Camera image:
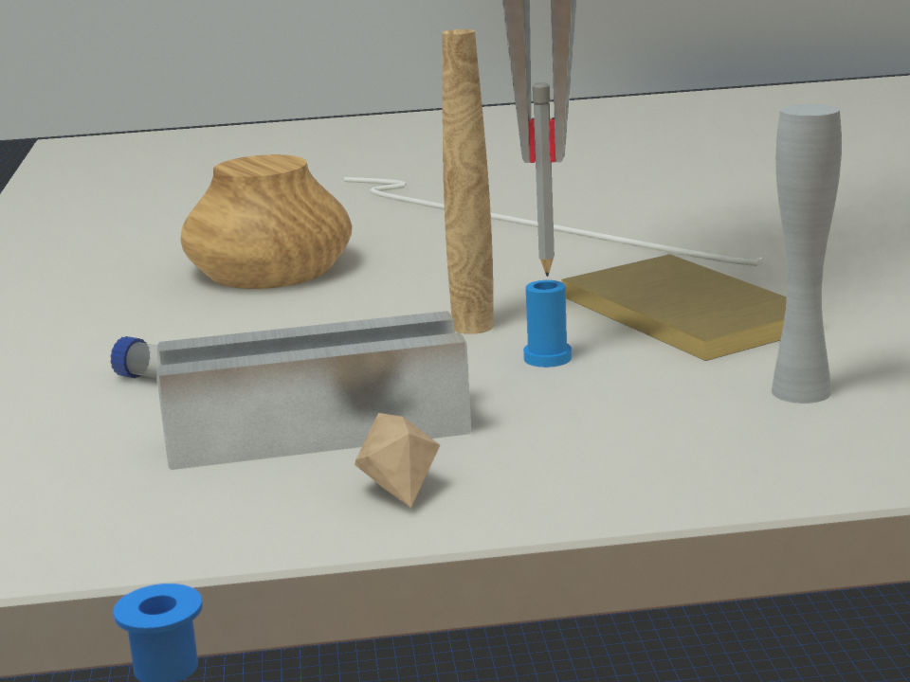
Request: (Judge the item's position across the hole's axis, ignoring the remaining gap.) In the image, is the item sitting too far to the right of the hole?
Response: Yes
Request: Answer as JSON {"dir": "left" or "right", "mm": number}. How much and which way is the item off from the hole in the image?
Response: {"dir": "right", "mm": 1.0}
